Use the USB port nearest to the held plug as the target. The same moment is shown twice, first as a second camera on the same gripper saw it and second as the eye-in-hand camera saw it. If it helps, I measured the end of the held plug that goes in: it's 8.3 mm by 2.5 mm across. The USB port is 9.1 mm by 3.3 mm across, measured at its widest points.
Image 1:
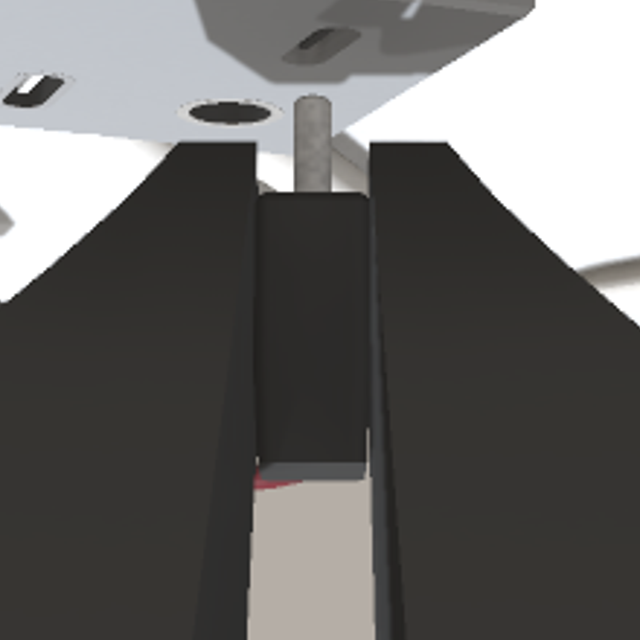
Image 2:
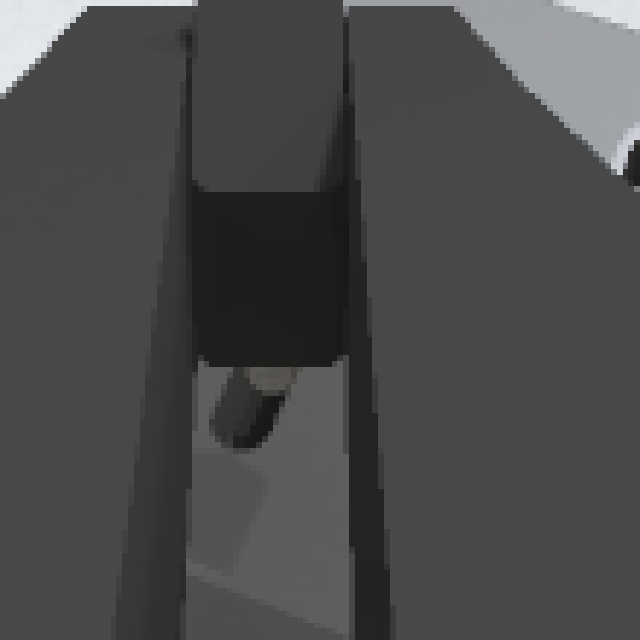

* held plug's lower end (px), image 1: [313, 111]
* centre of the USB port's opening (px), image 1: [320, 46]
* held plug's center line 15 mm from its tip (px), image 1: [312, 330]
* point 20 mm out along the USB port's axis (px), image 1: [320, 339]
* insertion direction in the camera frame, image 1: [0.00, -0.96, 0.28]
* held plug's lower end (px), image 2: [271, 323]
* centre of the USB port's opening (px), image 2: [262, 376]
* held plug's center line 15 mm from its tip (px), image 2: [270, 181]
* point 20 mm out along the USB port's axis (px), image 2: [259, 192]
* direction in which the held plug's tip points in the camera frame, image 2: [0.00, 0.56, 0.83]
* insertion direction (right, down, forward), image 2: [0.00, 0.56, 0.83]
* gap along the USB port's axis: 4 mm
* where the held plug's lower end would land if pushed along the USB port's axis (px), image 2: [272, 358]
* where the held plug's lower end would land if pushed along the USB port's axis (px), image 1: [313, 51]
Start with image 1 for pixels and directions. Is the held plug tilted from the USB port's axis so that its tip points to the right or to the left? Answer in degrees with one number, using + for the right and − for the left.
0
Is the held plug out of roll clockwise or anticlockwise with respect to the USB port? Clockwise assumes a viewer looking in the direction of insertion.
anticlockwise
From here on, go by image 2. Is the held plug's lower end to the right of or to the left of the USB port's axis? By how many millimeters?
1 mm right
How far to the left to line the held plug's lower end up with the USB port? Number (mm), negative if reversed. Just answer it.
1
